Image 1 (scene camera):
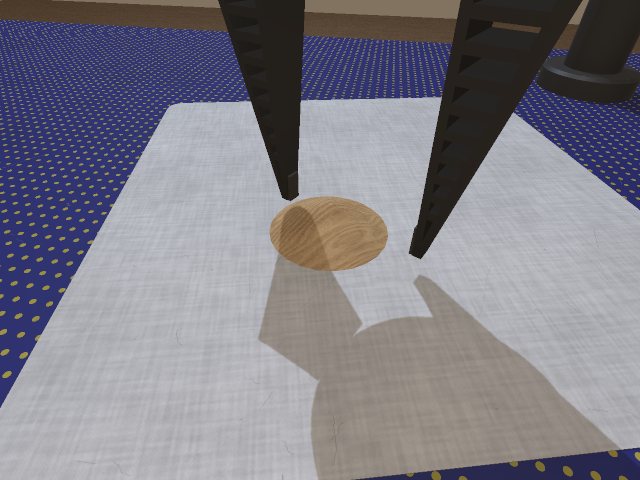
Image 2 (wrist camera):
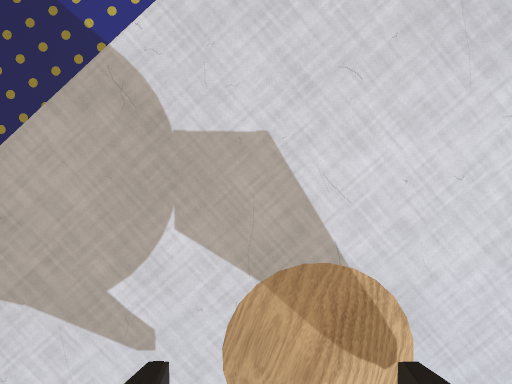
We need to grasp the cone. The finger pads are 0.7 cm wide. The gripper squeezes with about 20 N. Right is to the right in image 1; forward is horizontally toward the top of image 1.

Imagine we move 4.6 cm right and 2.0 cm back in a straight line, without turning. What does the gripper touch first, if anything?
The cone
